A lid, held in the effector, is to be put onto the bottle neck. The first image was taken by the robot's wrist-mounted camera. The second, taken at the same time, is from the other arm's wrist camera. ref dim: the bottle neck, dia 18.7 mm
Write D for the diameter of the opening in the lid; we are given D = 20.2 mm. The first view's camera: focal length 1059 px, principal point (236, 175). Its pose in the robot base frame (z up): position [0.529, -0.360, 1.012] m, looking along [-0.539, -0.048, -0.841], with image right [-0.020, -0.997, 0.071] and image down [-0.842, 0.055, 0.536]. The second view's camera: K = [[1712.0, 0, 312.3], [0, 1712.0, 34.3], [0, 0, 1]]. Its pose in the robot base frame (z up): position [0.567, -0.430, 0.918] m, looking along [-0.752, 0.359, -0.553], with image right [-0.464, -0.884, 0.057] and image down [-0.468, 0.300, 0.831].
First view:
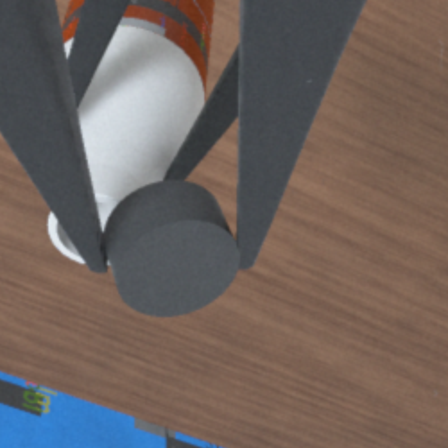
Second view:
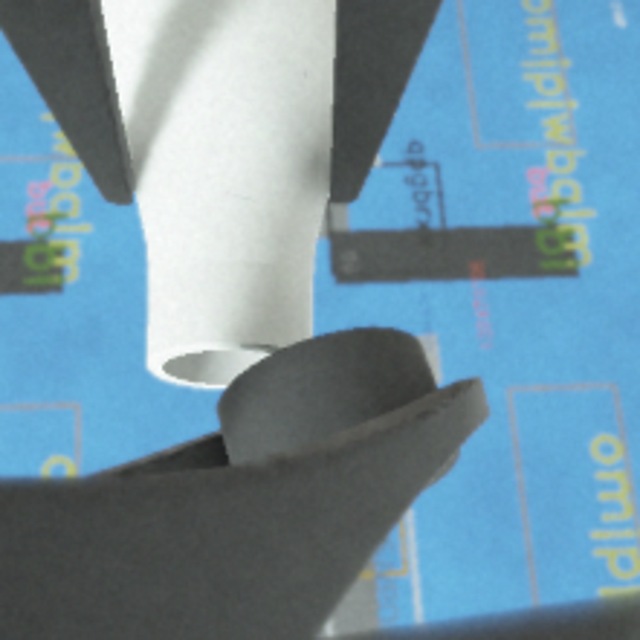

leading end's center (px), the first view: (163, 227)
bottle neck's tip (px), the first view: (95, 231)
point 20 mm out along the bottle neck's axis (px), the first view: (80, 305)
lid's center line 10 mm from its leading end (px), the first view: (175, 262)
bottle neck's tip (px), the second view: (229, 368)
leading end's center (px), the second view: (319, 379)
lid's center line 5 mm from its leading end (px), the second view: (333, 422)
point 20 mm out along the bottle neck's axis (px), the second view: (226, 551)
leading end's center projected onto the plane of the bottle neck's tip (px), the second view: (319, 341)
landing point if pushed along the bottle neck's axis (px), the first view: (164, 213)
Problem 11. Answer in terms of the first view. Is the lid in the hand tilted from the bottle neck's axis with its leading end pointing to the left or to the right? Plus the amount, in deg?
left, 18.2 degrees
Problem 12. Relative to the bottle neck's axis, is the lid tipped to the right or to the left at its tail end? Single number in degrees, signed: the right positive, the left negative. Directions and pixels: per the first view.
18.2
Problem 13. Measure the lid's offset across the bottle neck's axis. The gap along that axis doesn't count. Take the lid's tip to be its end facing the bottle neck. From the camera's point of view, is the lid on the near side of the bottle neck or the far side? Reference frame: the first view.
The near side.
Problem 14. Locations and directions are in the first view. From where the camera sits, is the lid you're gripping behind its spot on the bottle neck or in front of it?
In front
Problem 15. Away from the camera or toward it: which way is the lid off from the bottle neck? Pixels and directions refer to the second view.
toward
